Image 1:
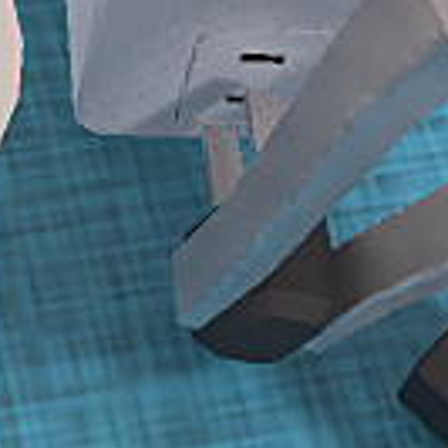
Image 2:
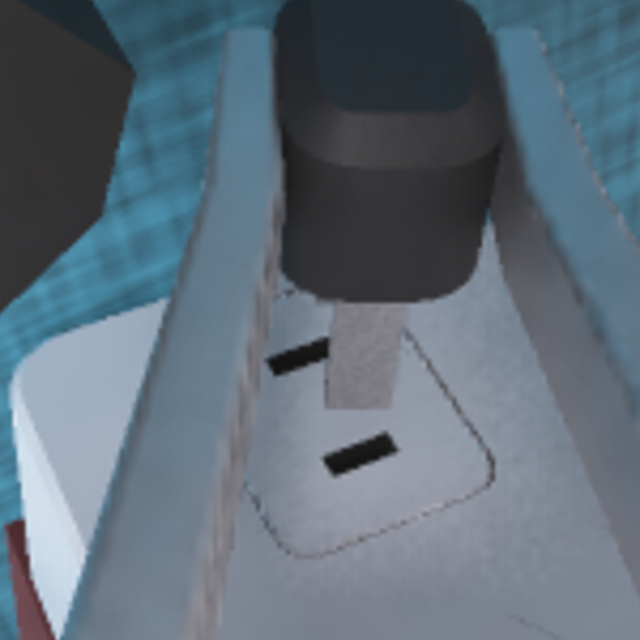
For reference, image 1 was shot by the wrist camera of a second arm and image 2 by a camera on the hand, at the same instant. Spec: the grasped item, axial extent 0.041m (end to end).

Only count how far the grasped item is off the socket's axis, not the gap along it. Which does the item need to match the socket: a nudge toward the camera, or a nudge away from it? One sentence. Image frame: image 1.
It needs a nudge toward the camera.

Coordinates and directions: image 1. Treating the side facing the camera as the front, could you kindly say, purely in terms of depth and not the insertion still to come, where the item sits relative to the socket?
Behind it

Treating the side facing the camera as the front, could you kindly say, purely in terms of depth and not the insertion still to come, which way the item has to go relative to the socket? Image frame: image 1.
Toward the front

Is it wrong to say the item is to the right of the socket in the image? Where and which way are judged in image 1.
Yes

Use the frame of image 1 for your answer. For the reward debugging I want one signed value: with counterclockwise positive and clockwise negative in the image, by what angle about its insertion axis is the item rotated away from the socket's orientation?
-23°

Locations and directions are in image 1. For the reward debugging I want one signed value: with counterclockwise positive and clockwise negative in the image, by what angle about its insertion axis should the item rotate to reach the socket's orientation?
23°
